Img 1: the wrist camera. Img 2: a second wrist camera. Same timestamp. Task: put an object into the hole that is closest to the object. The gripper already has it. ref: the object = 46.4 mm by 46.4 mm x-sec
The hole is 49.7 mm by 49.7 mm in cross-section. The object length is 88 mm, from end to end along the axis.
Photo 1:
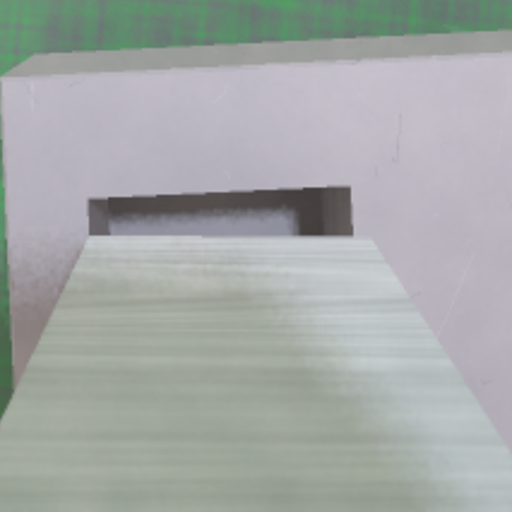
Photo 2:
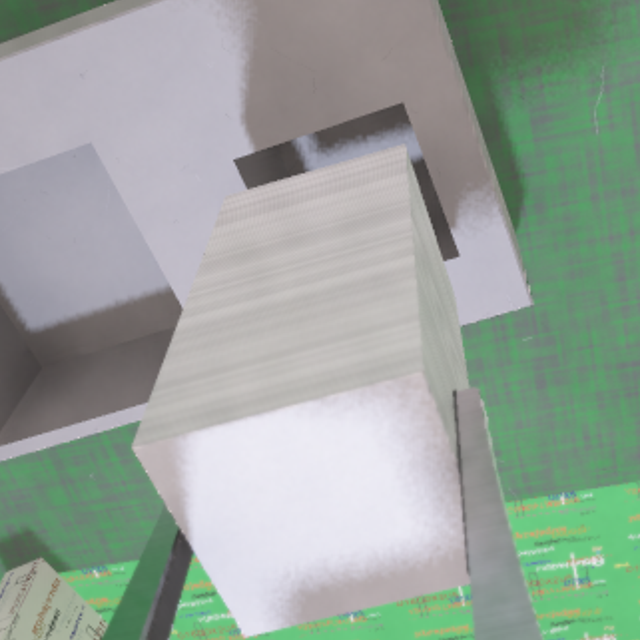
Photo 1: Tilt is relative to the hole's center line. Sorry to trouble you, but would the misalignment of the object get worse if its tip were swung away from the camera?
Yes
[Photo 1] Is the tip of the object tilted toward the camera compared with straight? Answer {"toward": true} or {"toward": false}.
{"toward": false}
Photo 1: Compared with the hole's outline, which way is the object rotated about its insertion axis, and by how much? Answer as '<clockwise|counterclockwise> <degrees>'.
clockwise 3
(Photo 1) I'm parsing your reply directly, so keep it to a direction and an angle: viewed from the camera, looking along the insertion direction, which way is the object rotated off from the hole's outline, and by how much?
clockwise 3°
